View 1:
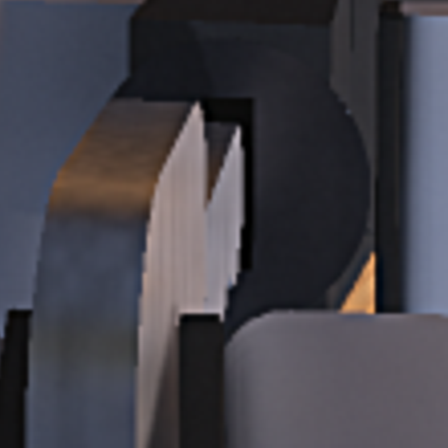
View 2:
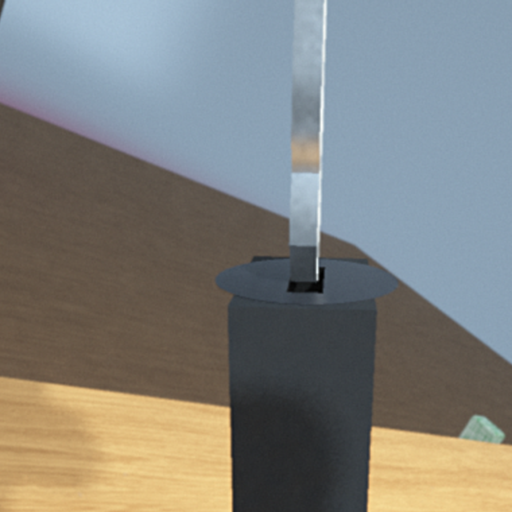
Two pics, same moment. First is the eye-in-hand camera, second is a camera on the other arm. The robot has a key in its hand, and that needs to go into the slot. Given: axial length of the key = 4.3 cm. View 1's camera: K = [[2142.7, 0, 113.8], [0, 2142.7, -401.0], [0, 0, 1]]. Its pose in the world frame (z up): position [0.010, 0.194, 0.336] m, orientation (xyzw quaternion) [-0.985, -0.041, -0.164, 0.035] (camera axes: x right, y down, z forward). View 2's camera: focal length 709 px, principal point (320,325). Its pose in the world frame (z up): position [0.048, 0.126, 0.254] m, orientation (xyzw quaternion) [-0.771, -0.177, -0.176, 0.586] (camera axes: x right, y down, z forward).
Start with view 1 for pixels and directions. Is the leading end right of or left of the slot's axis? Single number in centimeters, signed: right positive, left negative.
0.0
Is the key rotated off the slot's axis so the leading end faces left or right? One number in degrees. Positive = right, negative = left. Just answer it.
-1
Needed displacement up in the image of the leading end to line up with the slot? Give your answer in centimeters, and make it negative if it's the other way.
0.0
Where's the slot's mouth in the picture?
(227,182)
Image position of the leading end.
(222,187)
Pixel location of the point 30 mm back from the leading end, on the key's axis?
(141,413)
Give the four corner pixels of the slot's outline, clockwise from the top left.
(201,96), (255,98), (253,270), (198,267)
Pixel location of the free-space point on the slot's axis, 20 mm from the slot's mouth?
(176,312)
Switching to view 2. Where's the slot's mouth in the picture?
(307,279)
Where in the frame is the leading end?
(304,277)
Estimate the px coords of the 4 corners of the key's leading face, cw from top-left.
(292,273), (317,274), (316,281), (290,281)
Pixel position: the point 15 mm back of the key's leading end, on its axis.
(309,53)
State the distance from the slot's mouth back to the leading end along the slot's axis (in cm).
0.0 cm
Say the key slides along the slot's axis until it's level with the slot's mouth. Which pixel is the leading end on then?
(304,279)
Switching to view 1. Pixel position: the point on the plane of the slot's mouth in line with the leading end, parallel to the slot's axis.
(223,187)
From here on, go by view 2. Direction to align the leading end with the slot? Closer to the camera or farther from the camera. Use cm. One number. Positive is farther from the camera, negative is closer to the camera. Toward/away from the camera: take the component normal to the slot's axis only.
0.0
